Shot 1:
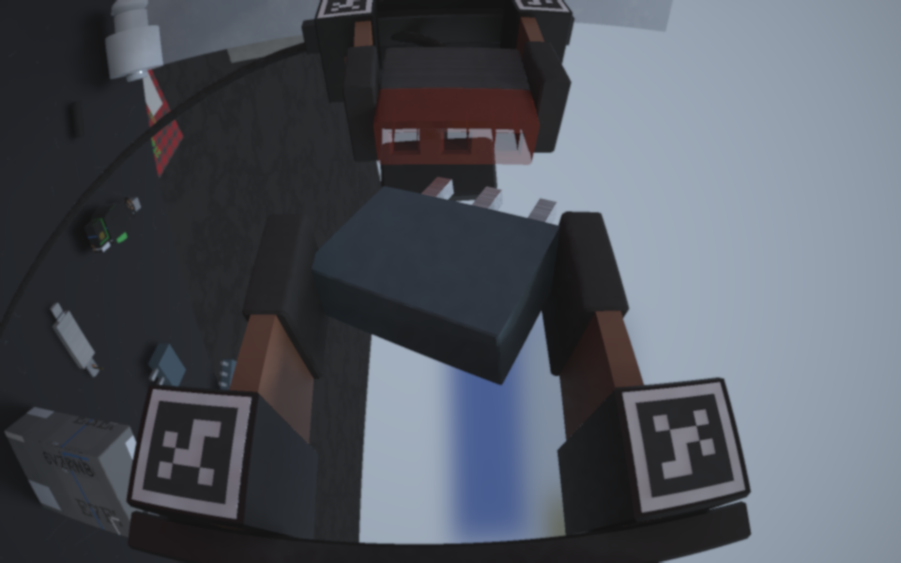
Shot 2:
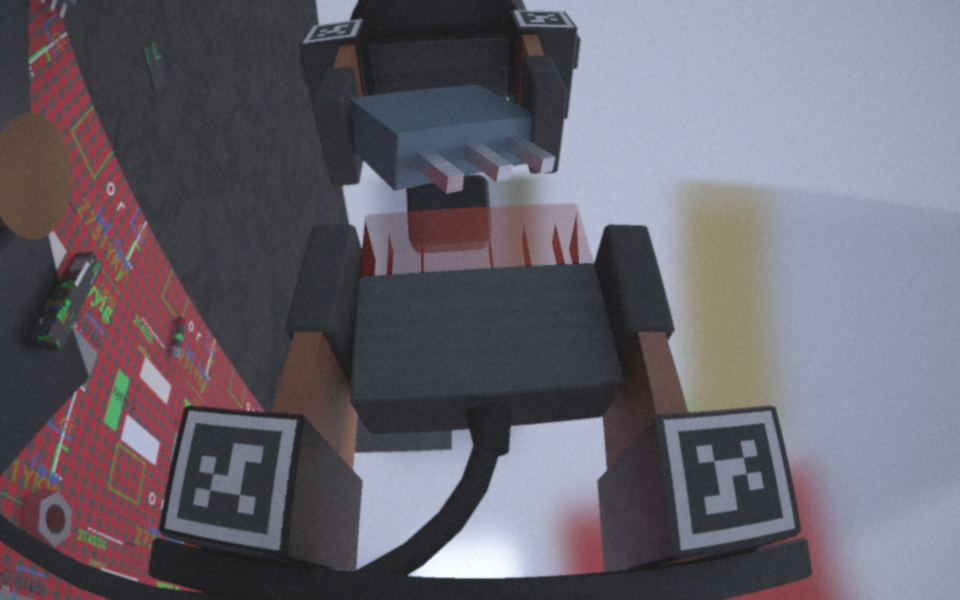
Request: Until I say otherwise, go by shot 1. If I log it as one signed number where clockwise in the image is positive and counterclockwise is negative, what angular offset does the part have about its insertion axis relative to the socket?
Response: -12°
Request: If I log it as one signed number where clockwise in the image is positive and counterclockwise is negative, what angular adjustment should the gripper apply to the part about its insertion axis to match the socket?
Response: 12°
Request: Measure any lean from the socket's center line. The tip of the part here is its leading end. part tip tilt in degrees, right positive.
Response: 29
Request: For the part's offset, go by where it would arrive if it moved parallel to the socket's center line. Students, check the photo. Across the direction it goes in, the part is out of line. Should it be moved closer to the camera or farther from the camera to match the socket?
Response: Closer
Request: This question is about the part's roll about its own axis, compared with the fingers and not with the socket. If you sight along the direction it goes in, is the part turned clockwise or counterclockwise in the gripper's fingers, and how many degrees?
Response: Counterclockwise, 9 degrees
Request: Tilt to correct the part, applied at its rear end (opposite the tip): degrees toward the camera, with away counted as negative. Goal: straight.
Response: -13°
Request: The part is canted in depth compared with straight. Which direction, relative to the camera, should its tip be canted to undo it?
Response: Toward the camera
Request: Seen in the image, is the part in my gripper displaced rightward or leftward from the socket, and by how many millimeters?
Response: Rightward, 7.5 mm
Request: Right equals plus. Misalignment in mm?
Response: 7.5 mm
